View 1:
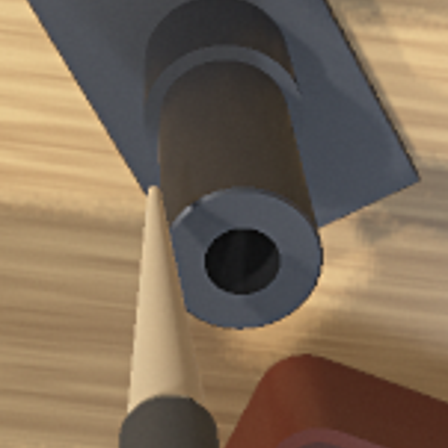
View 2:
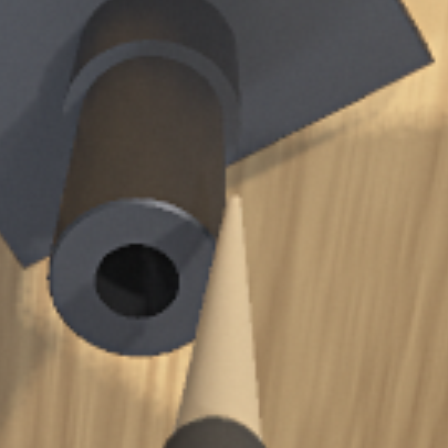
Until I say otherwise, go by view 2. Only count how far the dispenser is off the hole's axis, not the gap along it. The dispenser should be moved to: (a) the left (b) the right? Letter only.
a
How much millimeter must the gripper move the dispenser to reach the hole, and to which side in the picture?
8.6 mm to the left
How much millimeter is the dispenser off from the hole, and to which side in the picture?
8.6 mm to the right
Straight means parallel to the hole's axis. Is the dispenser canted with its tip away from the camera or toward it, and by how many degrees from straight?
Tip toward the camera, 1.8°
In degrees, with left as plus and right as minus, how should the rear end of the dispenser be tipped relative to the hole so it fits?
-3.0°
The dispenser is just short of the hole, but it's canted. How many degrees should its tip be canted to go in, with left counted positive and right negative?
+3.0°
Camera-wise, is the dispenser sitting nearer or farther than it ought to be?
nearer
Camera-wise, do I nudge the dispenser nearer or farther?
farther
